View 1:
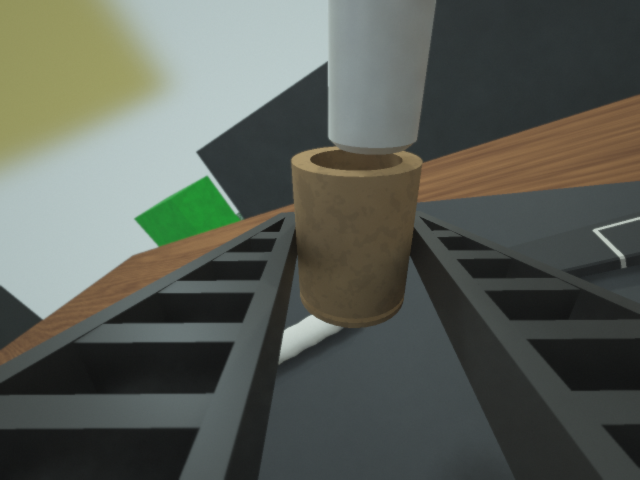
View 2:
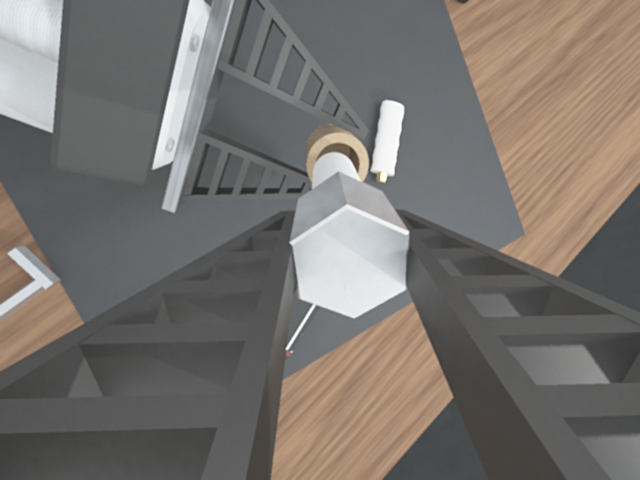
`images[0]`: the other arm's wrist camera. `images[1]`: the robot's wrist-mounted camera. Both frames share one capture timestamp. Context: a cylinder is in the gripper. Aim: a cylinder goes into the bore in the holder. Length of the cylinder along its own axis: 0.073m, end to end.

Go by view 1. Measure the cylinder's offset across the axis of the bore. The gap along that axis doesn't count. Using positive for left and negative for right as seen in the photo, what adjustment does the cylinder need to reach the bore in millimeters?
+3 mm
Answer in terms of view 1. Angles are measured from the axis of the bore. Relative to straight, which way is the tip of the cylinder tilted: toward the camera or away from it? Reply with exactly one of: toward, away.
away
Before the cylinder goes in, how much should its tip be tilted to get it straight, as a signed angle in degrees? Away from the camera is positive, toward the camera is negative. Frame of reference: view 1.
-2.9°
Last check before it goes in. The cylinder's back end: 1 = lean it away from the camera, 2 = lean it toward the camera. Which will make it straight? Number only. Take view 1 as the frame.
1
